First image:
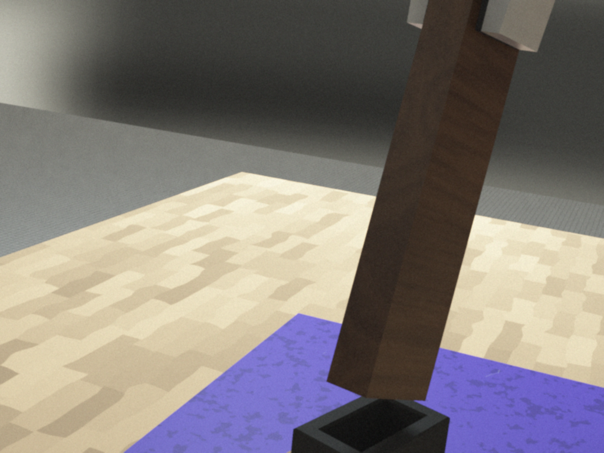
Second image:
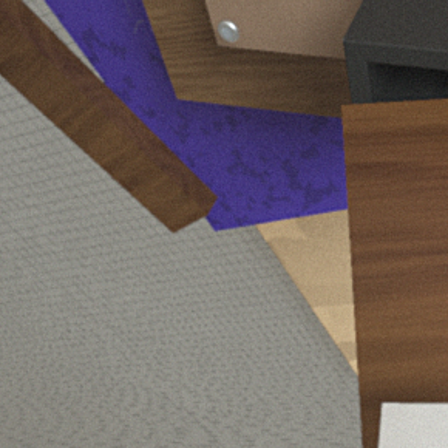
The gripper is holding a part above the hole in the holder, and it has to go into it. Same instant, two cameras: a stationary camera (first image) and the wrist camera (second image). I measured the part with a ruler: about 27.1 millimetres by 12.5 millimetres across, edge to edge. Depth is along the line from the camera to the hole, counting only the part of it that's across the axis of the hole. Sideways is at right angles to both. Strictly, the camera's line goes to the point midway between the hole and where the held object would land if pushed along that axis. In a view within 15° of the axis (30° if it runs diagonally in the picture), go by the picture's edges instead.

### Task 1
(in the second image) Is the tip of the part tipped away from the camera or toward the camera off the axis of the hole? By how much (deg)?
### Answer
Away, 11°
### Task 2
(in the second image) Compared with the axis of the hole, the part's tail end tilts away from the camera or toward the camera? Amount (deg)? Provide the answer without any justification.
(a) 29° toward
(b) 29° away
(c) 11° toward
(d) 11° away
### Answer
c
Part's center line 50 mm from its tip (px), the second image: (424, 273)
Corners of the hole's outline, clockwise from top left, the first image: (321, 429), (385, 397), (424, 415), (360, 450)
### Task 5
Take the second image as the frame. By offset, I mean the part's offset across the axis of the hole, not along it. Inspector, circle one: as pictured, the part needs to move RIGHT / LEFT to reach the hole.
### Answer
Right
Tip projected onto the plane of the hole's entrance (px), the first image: (372, 428)
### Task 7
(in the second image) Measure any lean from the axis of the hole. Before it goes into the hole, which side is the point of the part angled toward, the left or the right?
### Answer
It's angled toward the left.
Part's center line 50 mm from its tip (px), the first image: (428, 200)
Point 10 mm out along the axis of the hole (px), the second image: (414, 121)
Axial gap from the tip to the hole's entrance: 10.3 mm
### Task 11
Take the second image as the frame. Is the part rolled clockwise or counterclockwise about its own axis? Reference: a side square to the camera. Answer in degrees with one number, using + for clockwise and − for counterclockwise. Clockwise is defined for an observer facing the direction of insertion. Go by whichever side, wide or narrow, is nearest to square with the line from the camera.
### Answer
+5
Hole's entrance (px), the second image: (425, 96)
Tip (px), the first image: (377, 391)
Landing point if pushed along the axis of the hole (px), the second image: (414, 101)
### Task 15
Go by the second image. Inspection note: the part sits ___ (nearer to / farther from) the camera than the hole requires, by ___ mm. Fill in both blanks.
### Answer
Farther from, 2.6 mm
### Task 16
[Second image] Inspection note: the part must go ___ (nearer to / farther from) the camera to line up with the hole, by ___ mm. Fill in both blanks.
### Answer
Nearer to, 2.6 mm
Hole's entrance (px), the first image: (374, 422)
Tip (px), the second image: (403, 127)
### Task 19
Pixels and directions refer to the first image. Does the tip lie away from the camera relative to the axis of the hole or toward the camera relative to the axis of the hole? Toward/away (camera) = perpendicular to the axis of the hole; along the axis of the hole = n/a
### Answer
Toward
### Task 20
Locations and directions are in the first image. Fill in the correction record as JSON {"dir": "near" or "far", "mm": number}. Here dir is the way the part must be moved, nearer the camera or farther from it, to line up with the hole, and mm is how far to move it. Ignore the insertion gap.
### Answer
{"dir": "far", "mm": 3.2}
